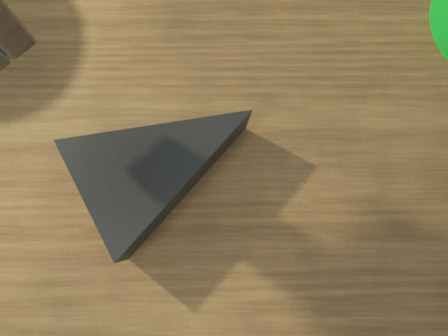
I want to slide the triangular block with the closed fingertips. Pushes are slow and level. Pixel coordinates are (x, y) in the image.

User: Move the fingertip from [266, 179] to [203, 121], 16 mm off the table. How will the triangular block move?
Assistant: It slides, and turns counterclockwise by about 25° (seen from above).
